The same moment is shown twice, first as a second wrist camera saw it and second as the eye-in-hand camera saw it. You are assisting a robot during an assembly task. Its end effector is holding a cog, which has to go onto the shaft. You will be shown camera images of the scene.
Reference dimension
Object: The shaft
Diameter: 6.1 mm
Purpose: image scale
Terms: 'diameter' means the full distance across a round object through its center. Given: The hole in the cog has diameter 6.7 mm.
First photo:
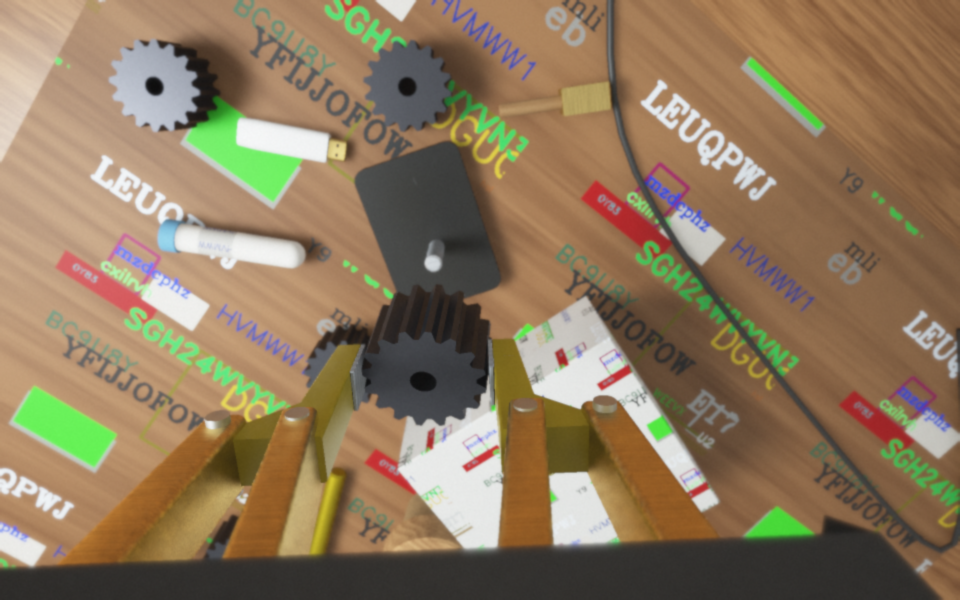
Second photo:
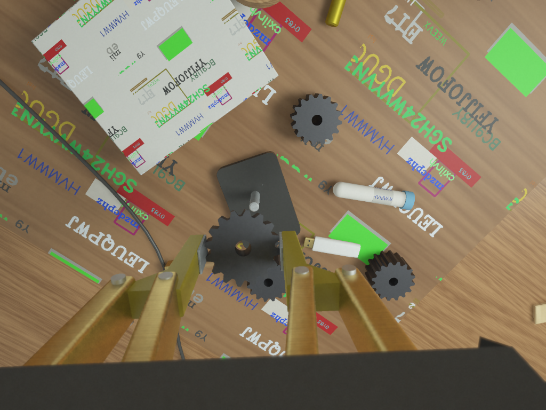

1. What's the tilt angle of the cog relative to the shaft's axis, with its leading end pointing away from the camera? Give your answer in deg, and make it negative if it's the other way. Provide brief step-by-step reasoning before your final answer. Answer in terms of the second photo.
Leading end at (242, 243)
10 mm back along its center line: (242, 245)
If it were straight, that would be at (240, 252)
The difference has a component of 6.5 px toward the camera
At about 2.12 px/mm, that's 6.5 / 2.12 = 3.1 mm
Its back end leans asin(3.1 / 10) = 18° that way, so its leading end points away from the camera
Final answer: 18
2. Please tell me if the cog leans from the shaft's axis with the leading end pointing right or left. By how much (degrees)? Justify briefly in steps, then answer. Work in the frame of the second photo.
Leading end at (242, 243)
10 mm back along its center line: (242, 245)
If it were straight, that would be at (240, 252)
The difference has a component of 1.2 px right
At about 2.32 px/mm, that's 1.2 / 2.32 = 0.5 mm
Its back end leans asin(0.5 / 10) = 3° that way, so its leading end points left
Final answer: Left, 3°
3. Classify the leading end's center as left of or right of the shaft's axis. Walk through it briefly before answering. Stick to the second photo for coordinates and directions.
Leading end at (242, 243), shaft at (254, 207)
Gap along the axis ≈ 60.7 mm
Pushed straight on, it lands at (248, 203)
Its miss has a component of 6.0 px left
Scale that way ≈ 1.62 px/mm
Offset = 6.0 / 1.62 = 3.7 mm
Final answer: Left
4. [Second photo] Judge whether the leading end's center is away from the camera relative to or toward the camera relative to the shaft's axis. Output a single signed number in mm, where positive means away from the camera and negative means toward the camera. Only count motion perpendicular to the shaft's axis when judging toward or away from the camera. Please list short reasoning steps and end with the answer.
The second photo: leading end at (242, 243), shaft at (254, 207)
The first photo: leading end at (434, 331), shaft at (433, 264)
Let g be the gap along the axis, d the offset away from the second photo's camera, and s the offset to the right in the second photo
s ≈ -3.7 mm
In the second photo it looks 16.9 mm out along the axis: 0.31 g + 0.95 d + 0.02 s = 16.9
In the first photo it looks 17.8 mm out along the axis: 0.26 g - 0.96 d + 0.07 s = 17.8
Solving: g = 61.4 mm, d = -2.2 mm
Final answer: -2.2
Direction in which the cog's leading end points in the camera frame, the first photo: [0.08, -0.57, 0.82]
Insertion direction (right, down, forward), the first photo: [-0.01, -0.31, 0.95]
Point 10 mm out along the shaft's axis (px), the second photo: (253, 212)
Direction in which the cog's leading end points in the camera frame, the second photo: [-0.11, -0.01, 0.99]
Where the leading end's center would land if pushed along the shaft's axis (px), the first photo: (442, 271)
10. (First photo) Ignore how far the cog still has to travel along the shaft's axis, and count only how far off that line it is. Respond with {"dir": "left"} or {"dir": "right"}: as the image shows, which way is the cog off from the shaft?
{"dir": "right"}
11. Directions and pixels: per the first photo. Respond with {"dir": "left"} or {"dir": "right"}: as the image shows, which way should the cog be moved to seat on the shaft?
{"dir": "left"}
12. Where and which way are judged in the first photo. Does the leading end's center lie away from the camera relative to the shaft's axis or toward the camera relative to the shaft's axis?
Away
